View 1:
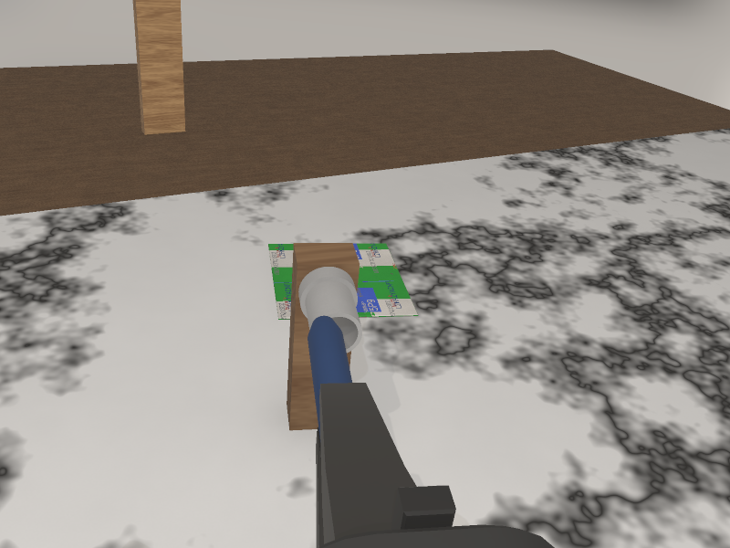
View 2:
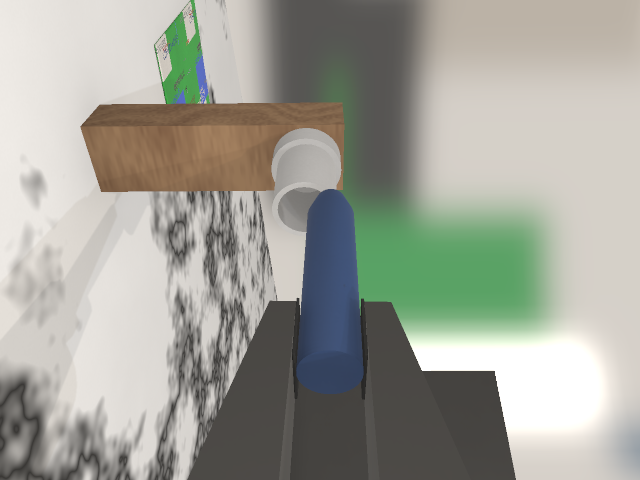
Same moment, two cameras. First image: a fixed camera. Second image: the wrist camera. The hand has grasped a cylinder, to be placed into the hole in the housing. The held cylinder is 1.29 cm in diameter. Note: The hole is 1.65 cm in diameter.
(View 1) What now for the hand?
Move the cylinder 4.2 mm right and 9.1 mm away from the camera. Then push it straight in.

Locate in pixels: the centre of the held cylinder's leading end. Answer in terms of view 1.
(323, 325)

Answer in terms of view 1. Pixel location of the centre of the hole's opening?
(336, 334)

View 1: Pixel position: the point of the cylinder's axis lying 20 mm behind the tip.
(328, 358)

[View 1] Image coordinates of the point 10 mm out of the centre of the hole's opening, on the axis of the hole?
(340, 350)

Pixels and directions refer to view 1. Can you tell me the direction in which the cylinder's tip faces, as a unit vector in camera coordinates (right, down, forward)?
[-0.14, -0.52, 0.84]

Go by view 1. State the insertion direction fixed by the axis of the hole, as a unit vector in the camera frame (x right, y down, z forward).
[-0.17, -0.50, 0.85]

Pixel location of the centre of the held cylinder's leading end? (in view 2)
(330, 201)

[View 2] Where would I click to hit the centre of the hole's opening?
(304, 210)

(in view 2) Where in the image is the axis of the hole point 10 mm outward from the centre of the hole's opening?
(303, 229)

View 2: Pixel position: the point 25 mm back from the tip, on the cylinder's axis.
(330, 254)

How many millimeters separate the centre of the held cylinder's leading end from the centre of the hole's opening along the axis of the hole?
4.9 mm

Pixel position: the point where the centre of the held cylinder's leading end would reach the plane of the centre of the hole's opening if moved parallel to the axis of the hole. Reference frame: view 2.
(330, 192)

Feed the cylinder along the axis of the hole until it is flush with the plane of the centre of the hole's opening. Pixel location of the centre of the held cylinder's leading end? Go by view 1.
(321, 317)

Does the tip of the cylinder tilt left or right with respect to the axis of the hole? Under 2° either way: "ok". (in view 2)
ok
